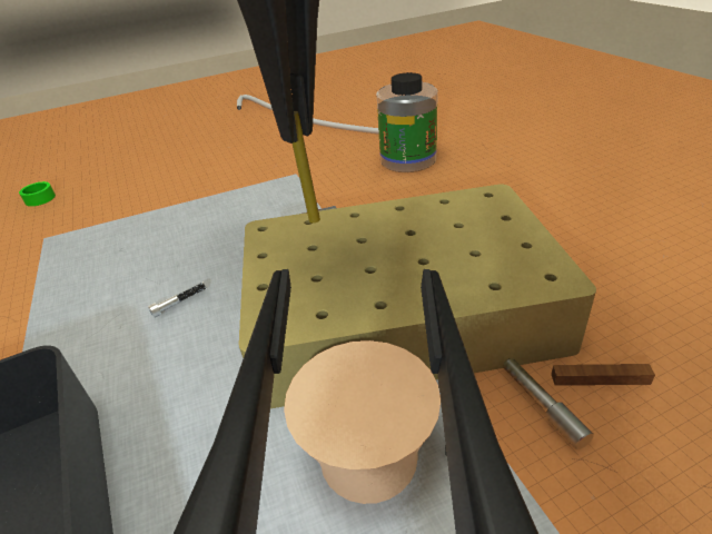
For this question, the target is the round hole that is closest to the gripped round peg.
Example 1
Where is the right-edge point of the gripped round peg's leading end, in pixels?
(320, 219)
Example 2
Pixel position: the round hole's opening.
(316, 278)
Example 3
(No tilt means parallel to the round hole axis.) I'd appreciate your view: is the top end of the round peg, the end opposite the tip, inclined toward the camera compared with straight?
No
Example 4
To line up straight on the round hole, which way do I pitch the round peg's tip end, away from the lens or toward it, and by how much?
Away from the lens, 3°
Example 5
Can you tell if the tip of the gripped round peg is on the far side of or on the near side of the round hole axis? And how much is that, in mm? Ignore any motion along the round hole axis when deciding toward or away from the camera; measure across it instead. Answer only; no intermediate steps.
Near side, 1.4 mm
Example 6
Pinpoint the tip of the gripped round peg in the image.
(314, 220)
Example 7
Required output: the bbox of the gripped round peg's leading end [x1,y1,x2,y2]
[309, 217, 320, 223]
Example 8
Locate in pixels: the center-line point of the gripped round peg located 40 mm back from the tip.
(299, 150)
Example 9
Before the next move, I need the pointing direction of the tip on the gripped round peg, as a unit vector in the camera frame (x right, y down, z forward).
[0.14, 0.82, 0.56]
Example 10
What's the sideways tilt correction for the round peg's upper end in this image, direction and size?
Right, 3°
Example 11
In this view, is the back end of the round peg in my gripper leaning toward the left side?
Yes
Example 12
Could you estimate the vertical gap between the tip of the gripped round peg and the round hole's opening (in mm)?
40.3 mm
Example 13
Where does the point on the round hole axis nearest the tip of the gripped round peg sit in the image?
(307, 220)
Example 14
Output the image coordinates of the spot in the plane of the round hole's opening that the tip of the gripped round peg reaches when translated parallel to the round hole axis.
(323, 278)
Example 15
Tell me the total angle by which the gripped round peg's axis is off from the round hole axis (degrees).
4°
